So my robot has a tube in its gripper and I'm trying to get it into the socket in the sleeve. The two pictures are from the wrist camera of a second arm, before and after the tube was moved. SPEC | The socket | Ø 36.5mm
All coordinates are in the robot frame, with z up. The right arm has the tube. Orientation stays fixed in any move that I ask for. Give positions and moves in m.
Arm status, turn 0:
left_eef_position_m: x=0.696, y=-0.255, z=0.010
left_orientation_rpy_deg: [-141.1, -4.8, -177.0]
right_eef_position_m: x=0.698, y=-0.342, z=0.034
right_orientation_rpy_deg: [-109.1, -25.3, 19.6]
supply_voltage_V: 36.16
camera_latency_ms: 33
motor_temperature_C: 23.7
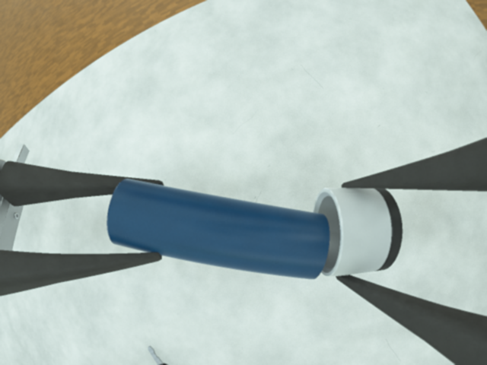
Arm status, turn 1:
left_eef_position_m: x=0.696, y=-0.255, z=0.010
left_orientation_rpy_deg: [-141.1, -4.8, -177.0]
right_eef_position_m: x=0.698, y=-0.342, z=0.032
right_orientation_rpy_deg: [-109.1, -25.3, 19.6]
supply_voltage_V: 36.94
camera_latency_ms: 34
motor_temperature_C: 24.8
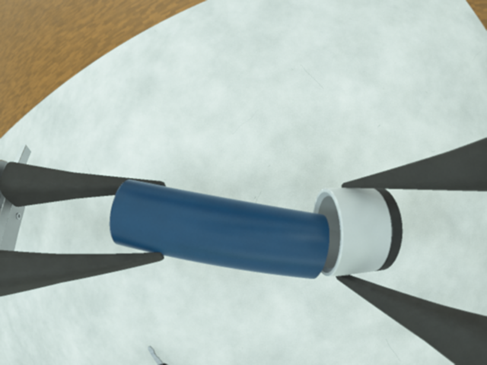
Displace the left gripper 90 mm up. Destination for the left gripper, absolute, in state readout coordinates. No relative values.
x=0.696, y=-0.255, z=0.100
